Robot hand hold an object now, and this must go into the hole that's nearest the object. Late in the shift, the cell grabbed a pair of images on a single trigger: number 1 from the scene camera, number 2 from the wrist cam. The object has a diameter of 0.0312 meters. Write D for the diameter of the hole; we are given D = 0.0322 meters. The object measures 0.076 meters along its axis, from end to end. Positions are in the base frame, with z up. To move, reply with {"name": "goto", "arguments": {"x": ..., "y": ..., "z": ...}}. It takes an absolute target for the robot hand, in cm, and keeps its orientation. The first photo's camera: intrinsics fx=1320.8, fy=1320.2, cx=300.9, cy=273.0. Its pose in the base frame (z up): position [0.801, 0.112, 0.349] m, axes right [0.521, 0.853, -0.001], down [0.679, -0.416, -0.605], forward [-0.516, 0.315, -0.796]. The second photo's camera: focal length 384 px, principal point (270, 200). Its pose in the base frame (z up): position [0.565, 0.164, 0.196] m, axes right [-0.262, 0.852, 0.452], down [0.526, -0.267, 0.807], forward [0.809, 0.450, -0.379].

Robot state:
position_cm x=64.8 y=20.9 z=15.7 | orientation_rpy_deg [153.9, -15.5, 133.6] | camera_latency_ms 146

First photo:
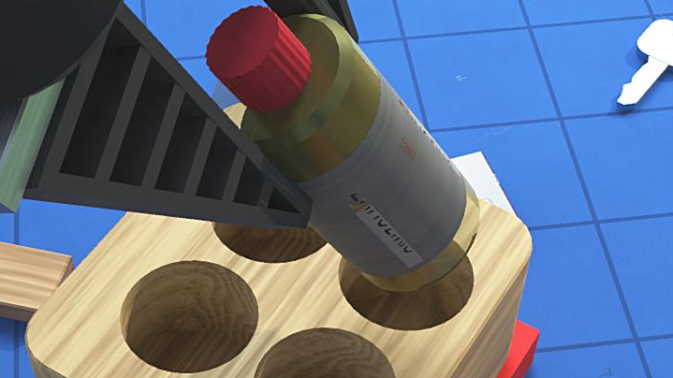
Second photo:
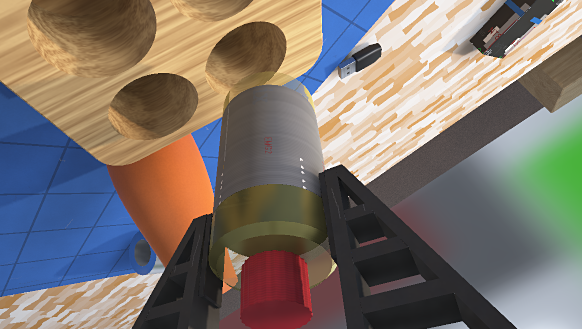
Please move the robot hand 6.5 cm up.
{"name": "goto", "arguments": {"x": 64.8, "y": 20.9, "z": 22.2}}
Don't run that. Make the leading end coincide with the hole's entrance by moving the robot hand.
{"name": "goto", "arguments": {"x": 64.4, "y": 21.0, "z": 13.7}}
